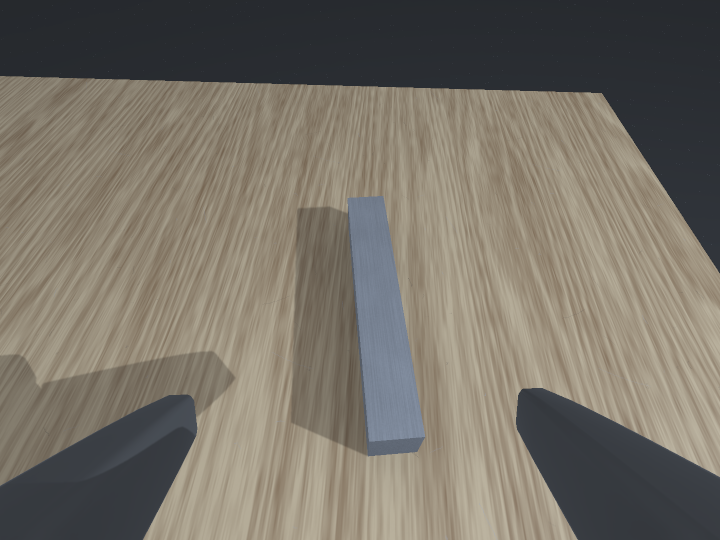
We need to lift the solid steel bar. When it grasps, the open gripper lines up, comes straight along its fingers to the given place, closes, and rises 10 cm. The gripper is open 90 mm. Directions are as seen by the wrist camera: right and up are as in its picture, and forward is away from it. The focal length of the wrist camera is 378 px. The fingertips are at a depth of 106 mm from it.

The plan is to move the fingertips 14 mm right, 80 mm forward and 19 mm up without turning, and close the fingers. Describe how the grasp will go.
The fingers miss it, and close on air.
